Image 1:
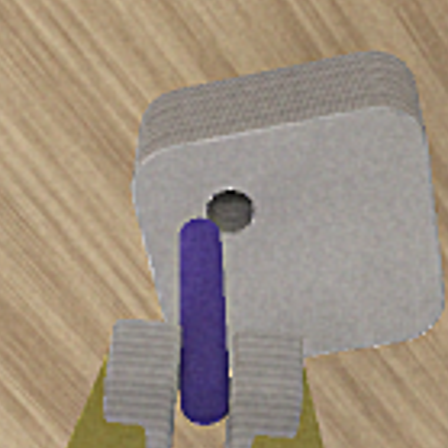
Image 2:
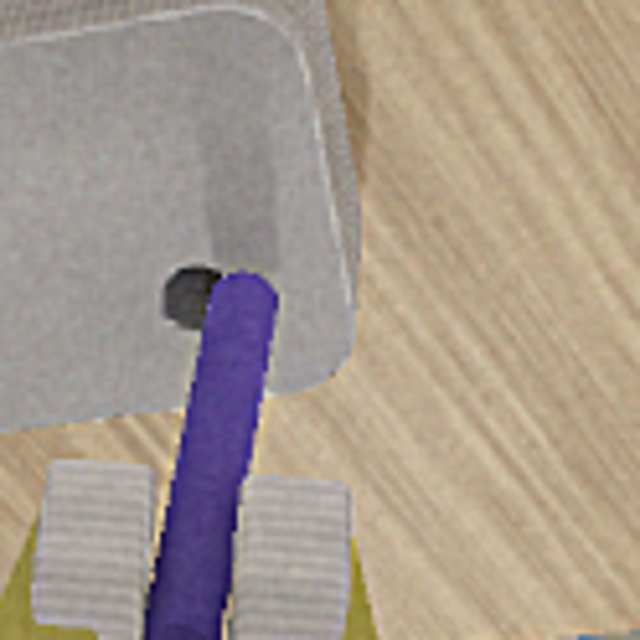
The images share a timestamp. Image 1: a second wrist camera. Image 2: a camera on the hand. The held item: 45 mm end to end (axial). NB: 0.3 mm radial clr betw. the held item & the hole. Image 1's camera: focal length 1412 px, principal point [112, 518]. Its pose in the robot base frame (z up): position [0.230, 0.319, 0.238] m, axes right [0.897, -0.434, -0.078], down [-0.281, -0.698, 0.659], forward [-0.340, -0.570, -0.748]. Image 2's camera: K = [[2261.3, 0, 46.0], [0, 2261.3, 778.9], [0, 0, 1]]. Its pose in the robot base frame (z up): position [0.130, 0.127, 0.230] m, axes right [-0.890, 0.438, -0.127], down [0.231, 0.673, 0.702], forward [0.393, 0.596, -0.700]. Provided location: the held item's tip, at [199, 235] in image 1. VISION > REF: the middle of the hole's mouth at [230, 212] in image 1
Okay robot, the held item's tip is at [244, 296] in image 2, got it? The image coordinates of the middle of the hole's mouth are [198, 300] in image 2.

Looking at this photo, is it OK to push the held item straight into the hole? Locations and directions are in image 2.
Not yet. Swing the held item's rear end 2° to the right and 3° toward the viewer, pivoting on its tip. Move the held item 4 mm to the left and 3 mm away from the viewer. Then guide it straight in.
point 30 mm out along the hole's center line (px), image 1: [226, 328]
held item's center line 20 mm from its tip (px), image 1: [202, 304]
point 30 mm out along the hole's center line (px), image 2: [169, 504]
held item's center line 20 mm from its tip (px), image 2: [217, 439]
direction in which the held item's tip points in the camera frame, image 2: [0.17, -0.74, 0.65]
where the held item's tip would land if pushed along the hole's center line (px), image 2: [246, 280]
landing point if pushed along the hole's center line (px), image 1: [200, 226]
